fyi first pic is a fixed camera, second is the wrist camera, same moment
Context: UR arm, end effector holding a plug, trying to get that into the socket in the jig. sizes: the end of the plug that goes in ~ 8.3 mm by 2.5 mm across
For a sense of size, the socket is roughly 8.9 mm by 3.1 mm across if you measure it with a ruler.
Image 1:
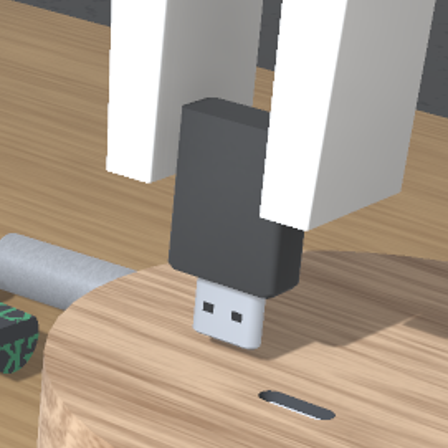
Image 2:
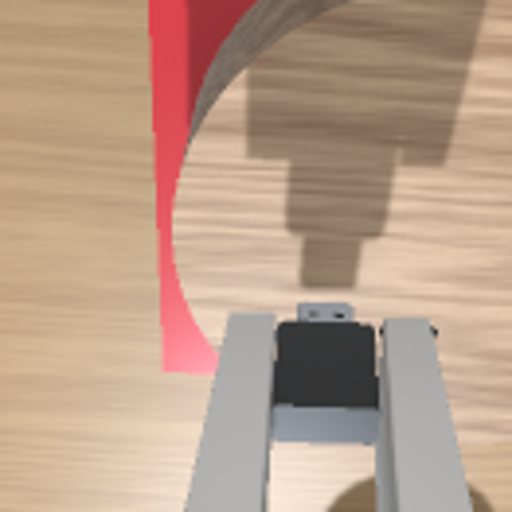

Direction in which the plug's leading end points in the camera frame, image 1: [-0.07, 0.94, 0.32]
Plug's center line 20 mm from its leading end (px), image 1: (244, 161)
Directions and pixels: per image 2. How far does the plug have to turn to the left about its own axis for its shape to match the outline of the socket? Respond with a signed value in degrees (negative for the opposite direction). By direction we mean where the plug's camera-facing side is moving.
0
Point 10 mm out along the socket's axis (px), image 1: (306, 314)
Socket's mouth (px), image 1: (296, 405)
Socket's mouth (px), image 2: (408, 332)
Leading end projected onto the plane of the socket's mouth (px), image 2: (325, 300)
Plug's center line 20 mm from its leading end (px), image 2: (325, 399)
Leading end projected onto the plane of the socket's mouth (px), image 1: (224, 355)
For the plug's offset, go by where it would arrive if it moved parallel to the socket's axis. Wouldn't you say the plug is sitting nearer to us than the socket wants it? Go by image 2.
Yes
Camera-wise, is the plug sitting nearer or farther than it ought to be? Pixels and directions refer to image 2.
nearer
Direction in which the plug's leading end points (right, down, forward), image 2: [0.00, -0.57, 0.82]
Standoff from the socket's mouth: 2.0 mm
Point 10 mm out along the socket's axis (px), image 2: (412, 375)
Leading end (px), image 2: (325, 308)
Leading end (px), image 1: (226, 338)
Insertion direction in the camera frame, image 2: [0.00, -0.57, 0.82]
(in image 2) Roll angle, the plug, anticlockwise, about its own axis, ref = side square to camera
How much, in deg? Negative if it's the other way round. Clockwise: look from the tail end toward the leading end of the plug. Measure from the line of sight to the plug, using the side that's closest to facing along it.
-3
